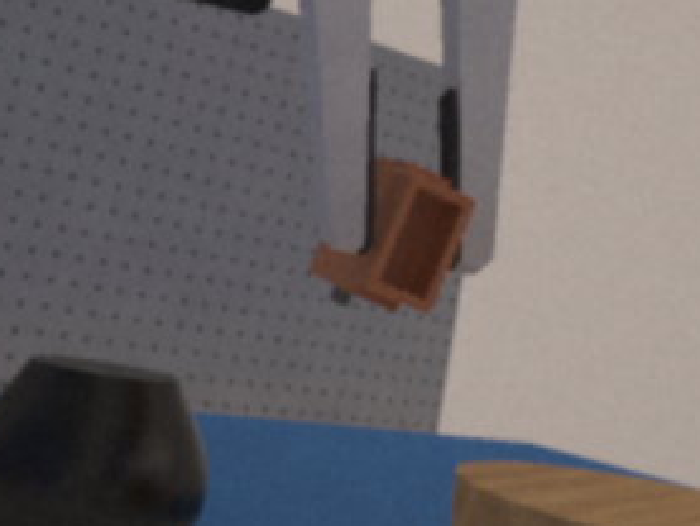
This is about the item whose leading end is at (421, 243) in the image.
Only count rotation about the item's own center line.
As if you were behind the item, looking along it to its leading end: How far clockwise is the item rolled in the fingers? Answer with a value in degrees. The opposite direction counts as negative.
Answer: -12
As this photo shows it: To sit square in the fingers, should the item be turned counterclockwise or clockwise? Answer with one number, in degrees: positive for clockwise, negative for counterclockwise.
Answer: -12
